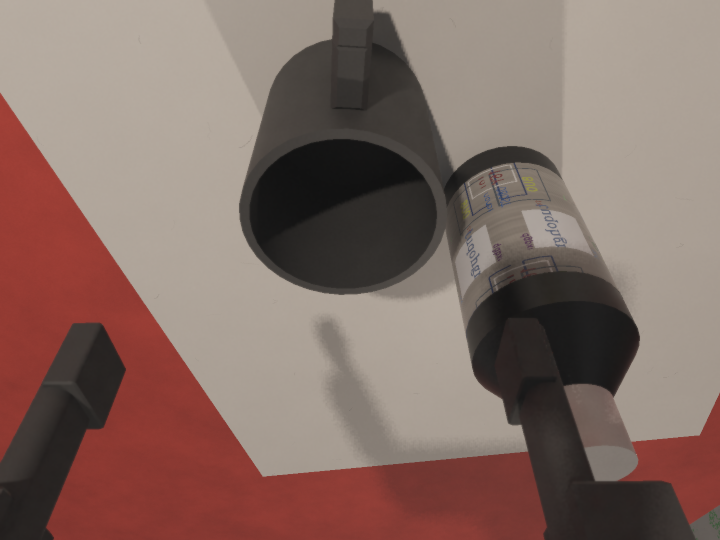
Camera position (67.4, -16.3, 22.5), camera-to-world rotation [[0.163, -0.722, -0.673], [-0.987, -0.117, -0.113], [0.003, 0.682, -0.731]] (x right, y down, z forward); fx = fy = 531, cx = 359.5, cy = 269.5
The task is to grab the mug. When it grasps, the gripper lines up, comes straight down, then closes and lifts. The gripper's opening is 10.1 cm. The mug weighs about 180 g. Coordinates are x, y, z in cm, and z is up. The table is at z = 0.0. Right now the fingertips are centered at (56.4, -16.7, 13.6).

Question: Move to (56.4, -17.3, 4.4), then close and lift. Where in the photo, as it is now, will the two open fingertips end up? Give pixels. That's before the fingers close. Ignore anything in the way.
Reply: (208, 162) and (467, 159)

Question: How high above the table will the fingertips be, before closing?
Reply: 4.4 cm

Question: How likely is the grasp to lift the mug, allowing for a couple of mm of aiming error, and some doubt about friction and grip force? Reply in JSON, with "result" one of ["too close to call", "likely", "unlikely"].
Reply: {"result": "likely"}
